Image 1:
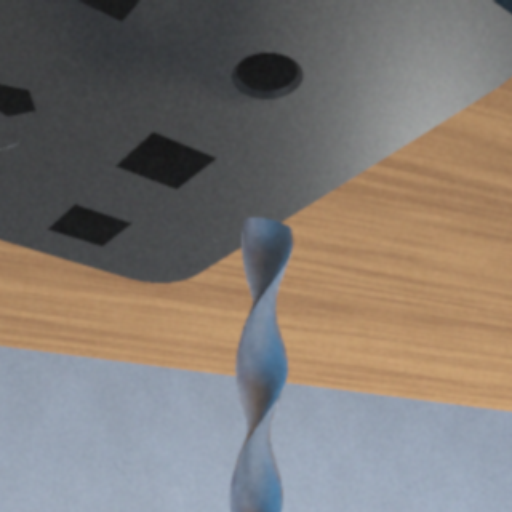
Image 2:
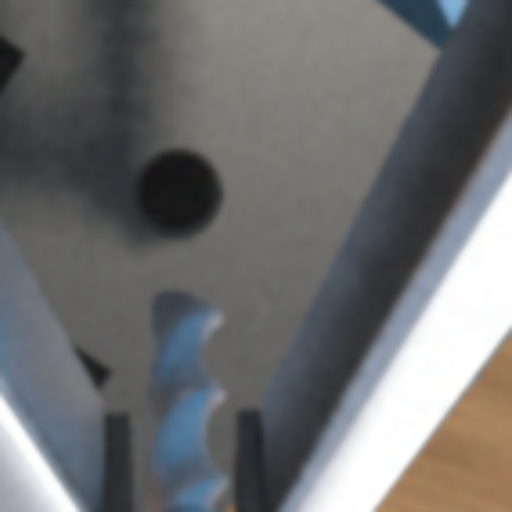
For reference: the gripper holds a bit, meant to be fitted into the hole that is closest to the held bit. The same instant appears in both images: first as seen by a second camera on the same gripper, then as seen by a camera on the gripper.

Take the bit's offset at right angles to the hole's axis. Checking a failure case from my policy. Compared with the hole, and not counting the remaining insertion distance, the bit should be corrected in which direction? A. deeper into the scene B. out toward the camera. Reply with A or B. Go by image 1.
B
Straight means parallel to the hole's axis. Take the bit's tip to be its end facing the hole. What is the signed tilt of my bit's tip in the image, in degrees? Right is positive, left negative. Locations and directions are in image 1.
2°
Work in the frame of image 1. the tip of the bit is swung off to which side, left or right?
right
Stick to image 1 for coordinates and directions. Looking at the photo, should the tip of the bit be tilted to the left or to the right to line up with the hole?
To the left.
